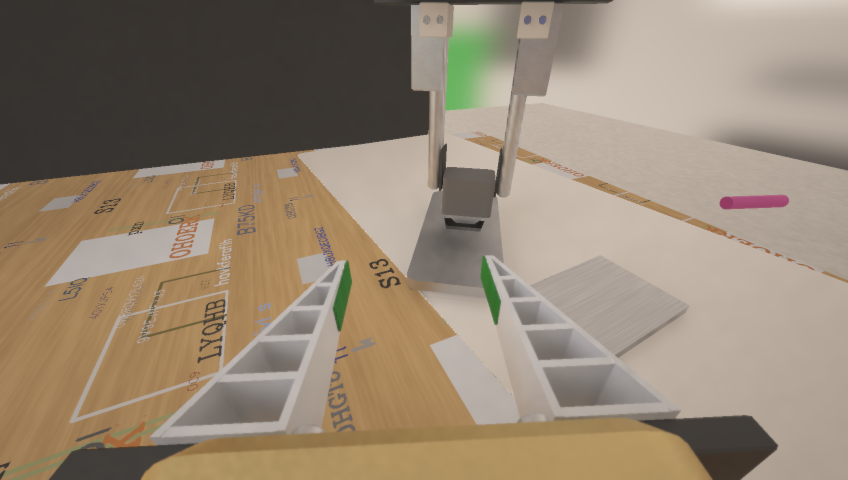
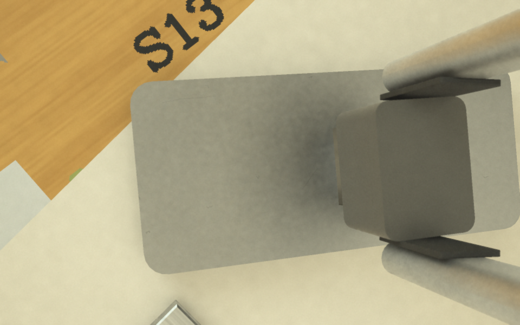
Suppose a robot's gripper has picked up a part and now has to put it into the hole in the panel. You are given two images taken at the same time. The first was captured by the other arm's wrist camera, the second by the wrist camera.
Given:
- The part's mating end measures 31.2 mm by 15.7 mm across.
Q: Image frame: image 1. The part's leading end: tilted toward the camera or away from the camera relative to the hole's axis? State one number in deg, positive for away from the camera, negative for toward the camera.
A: 0
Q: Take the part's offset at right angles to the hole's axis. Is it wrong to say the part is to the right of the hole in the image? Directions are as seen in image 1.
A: No
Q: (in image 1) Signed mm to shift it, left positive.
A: 1 mm
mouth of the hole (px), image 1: [463, 224]
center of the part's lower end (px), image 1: [465, 220]
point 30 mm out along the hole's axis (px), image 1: [466, 191]
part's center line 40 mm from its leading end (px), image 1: [469, 174]
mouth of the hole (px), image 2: [359, 164]
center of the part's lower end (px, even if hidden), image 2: [364, 167]
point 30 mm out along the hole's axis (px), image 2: [400, 164]
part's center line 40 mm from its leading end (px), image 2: [425, 167]
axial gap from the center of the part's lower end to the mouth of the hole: 4 mm
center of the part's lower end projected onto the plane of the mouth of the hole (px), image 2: [360, 167]
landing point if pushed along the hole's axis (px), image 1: [464, 224]
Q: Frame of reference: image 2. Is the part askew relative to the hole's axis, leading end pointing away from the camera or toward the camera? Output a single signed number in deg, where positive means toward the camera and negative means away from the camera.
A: 0
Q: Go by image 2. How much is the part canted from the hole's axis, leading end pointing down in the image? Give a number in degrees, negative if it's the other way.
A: 0
